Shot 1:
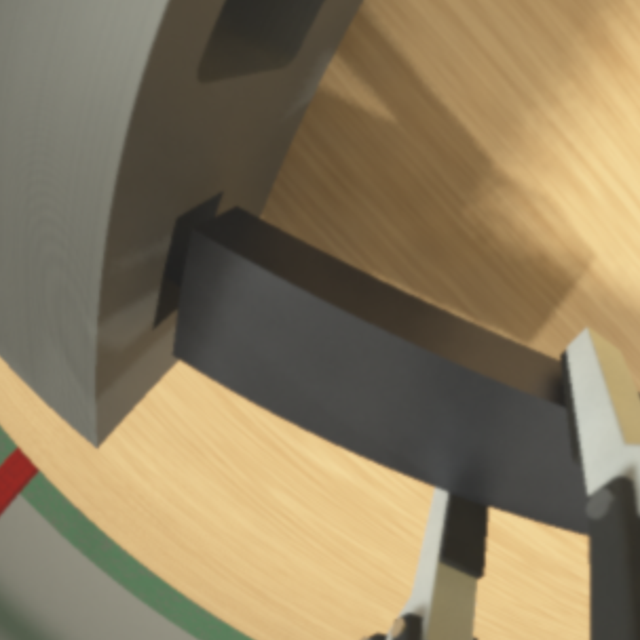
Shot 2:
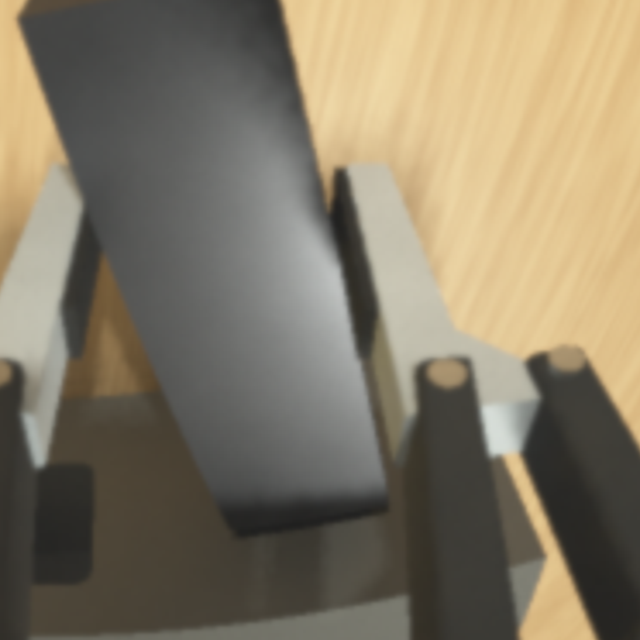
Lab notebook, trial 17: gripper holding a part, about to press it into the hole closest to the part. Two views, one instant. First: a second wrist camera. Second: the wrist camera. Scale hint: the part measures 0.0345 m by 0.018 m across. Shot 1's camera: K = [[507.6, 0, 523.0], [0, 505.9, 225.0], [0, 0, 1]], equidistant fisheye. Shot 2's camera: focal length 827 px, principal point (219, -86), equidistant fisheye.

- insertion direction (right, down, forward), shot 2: [0.12, 0.95, 0.28]

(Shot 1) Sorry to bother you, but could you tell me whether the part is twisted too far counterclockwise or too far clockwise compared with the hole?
Clockwise

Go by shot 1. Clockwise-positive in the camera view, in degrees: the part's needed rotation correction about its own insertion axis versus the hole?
-4.8°
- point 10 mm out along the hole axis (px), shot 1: (216, 285)
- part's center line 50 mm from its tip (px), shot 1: (393, 381)

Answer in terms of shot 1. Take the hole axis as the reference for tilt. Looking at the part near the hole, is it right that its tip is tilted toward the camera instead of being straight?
No

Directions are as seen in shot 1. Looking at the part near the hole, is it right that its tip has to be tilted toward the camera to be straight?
Yes

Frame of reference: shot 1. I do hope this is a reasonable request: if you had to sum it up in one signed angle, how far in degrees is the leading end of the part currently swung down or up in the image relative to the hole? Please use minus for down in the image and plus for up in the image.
-4.9°
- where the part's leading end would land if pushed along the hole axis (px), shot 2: (307, 501)
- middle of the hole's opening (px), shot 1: (184, 262)
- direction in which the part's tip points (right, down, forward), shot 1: [-0.89, -0.43, -0.12]
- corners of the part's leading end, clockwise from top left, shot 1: (192, 228), (236, 205), (210, 321), (172, 355)
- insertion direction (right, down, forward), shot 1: [-0.84, -0.52, -0.16]
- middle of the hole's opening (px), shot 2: (305, 496)

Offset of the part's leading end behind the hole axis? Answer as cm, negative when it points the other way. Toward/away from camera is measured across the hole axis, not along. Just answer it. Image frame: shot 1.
-0.12
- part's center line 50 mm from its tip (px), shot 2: (260, 346)
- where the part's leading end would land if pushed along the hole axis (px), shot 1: (180, 265)
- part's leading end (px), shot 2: (306, 486)
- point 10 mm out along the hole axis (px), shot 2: (303, 473)
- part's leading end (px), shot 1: (201, 281)
